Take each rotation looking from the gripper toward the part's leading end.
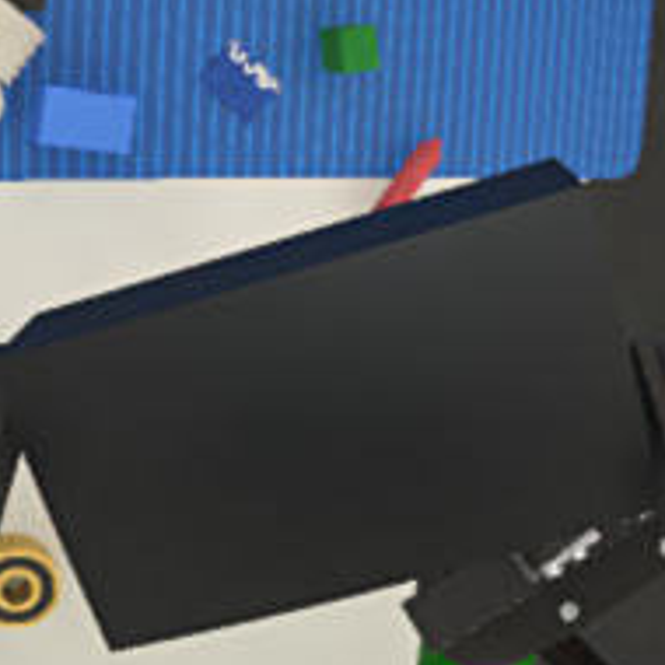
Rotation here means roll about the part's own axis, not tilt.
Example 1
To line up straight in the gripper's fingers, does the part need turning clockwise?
Yes
